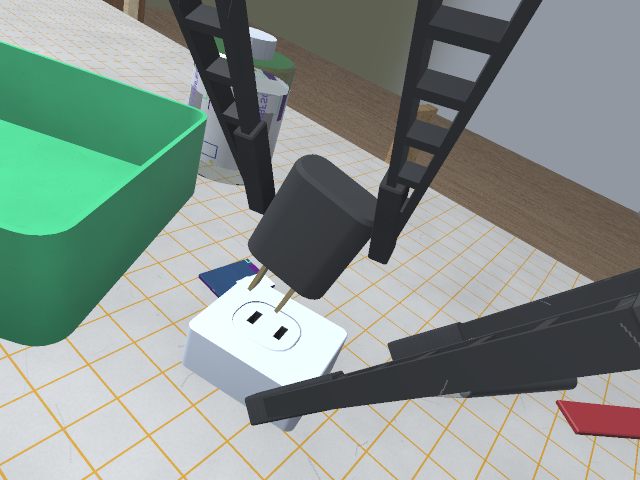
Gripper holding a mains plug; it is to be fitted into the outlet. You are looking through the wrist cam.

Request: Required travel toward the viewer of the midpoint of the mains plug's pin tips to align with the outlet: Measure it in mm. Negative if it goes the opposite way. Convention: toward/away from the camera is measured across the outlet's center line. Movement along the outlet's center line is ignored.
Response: -7.8

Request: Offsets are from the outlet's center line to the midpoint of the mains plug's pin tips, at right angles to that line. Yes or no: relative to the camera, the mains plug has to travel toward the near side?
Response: No

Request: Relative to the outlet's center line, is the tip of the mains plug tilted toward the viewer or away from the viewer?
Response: Away

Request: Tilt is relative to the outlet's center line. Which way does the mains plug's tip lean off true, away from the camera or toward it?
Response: Away

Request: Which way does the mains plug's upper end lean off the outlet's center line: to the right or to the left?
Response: Right
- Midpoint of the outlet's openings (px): (267, 325)
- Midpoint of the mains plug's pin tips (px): (265, 297)
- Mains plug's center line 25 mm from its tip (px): (296, 253)
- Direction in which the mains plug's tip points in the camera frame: [-0.49, 0.67, 0.56]
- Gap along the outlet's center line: 20.2 mm
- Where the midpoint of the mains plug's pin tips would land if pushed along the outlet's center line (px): (254, 335)
